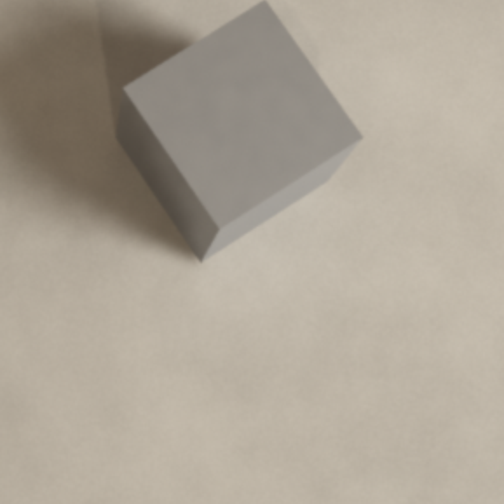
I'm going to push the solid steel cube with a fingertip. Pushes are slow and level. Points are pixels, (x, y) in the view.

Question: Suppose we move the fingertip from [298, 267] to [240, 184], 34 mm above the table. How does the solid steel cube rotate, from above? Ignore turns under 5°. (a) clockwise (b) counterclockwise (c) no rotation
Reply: a
